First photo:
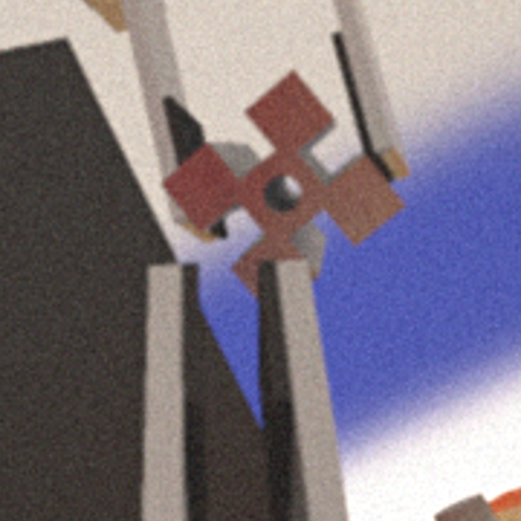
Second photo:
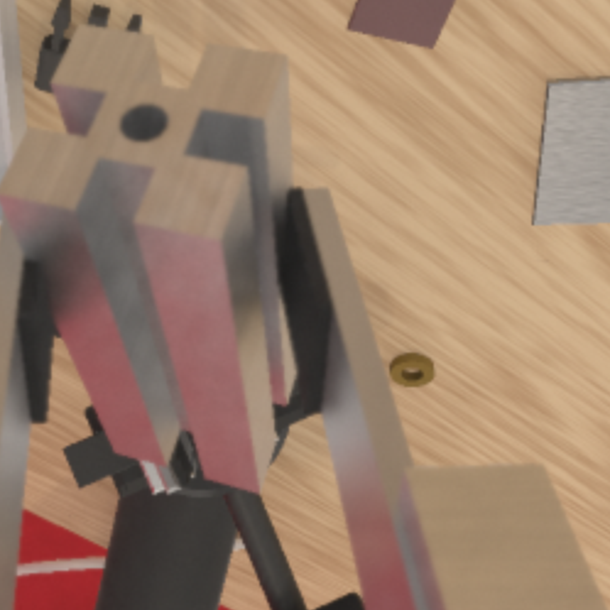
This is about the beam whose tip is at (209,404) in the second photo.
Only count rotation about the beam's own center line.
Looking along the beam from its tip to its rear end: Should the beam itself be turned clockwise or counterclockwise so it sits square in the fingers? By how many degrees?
Clockwise, 21.1 degrees
